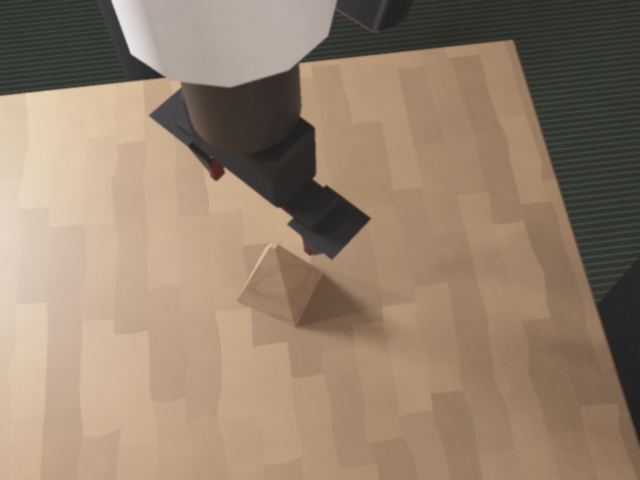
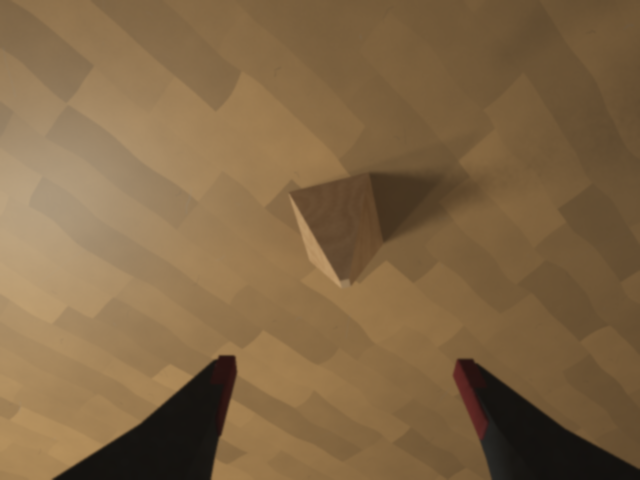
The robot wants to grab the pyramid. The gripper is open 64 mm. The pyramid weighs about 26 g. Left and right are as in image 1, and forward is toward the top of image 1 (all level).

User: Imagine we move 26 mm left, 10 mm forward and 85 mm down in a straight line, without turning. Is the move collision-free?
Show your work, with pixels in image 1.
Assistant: Path of the gripper's tip: (263, 211) to (234, 260)
Height above the table: 105 mm to 21 mm
After 67 mm, a finger hits the pyramid at (282, 277).
Answer: No.
